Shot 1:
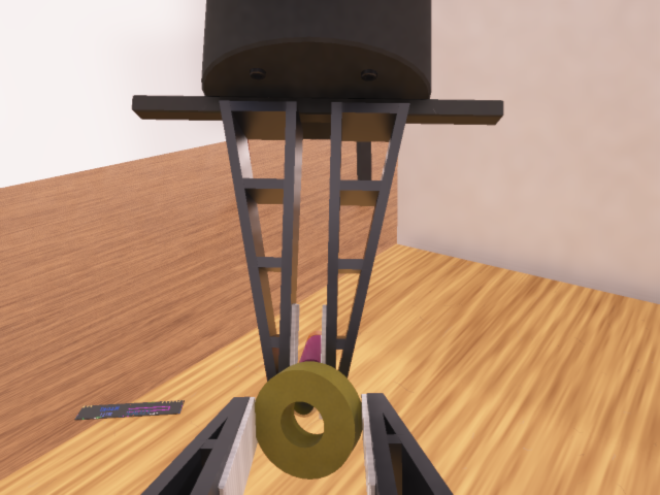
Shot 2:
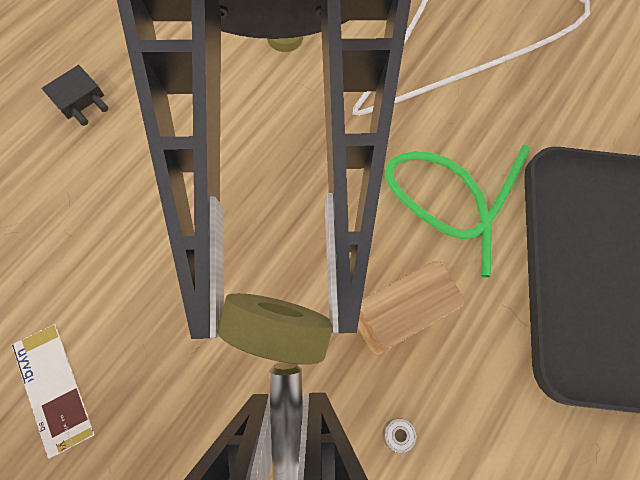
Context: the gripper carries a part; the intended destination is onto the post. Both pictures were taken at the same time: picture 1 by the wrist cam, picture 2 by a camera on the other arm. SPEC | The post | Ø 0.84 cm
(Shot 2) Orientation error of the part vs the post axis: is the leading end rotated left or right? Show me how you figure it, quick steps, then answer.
Leading end at [271, 343]
10 mm back along its center line: [281, 305]
If it were straight, that would be at [270, 304]
The difference has a component of 11.4 px right
At about 3.95 px/mm, that's 11.4 / 3.95 = 2.9 mm
Its back end leans asin(2.9 / 10) = 17° that way, so its leading end points left
Answer: Left
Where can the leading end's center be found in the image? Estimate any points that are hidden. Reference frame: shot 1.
[314, 412]
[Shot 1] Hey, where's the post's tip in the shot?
[303, 404]
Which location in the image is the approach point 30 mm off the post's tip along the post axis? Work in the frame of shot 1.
[292, 449]
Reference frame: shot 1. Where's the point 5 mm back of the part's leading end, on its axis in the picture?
[307, 418]
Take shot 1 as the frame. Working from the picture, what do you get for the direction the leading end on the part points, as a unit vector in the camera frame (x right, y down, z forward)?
[0.31, -0.03, 0.95]
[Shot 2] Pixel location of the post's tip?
[285, 365]
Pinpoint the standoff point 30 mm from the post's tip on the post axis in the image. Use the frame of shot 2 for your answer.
[281, 248]
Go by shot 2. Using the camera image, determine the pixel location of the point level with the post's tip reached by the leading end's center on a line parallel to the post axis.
[272, 365]
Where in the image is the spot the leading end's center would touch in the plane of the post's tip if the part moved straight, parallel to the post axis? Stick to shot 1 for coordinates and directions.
[315, 405]
